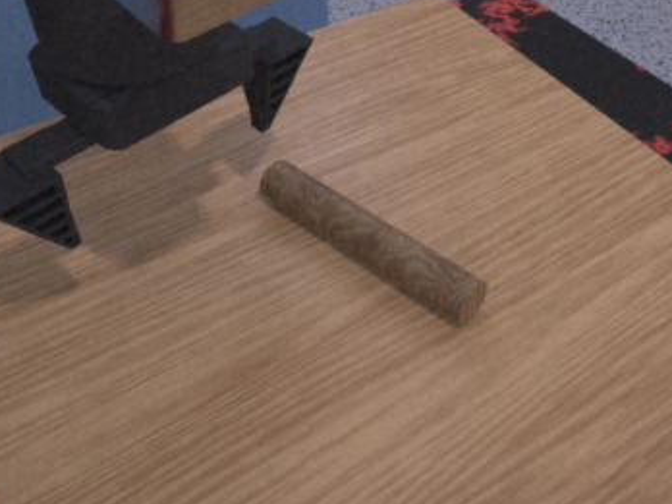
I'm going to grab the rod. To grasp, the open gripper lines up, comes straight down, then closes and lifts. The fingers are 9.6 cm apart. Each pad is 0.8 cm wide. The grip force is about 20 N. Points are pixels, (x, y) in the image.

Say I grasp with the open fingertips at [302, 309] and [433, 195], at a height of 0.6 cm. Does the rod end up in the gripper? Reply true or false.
true
